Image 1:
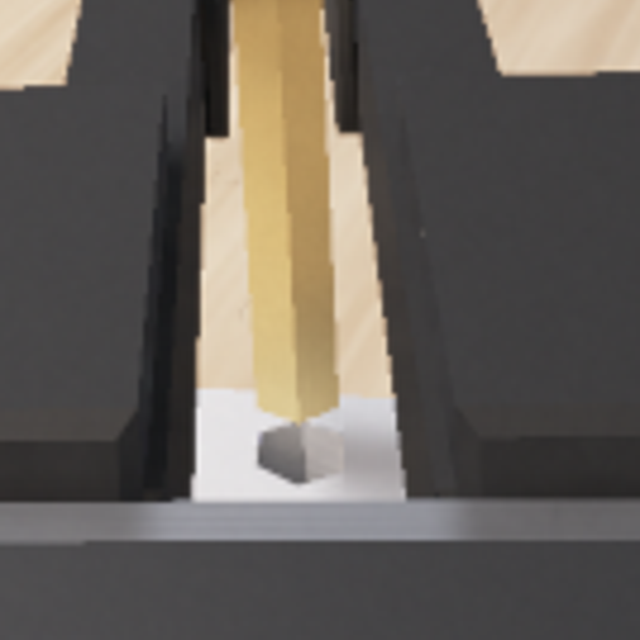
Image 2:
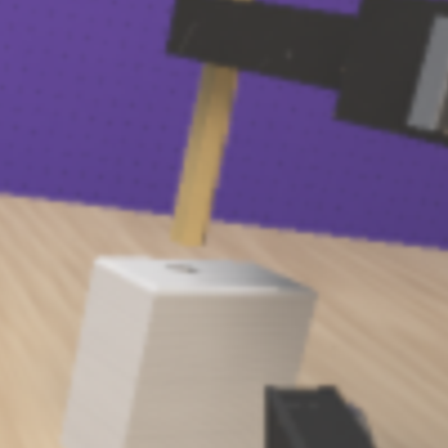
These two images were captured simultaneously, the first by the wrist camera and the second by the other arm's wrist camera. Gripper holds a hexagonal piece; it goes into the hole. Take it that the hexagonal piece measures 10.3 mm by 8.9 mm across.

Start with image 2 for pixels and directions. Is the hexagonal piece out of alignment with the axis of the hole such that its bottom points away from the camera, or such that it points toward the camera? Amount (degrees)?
0°

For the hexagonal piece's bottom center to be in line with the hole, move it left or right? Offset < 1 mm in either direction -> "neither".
neither
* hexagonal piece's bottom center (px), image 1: (296, 392)
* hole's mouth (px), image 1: (299, 450)
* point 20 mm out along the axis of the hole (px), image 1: (292, 294)
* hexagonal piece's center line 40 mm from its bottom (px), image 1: (280, 61)
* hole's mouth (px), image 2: (181, 268)
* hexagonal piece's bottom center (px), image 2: (186, 242)
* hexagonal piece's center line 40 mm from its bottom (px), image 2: (215, 99)
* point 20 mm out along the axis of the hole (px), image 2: (196, 199)
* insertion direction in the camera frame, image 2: [-0.16, 0.95, 0.28]
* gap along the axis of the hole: 8 mm
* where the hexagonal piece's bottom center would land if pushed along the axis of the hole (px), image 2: (181, 268)
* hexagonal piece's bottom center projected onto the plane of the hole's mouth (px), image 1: (299, 450)
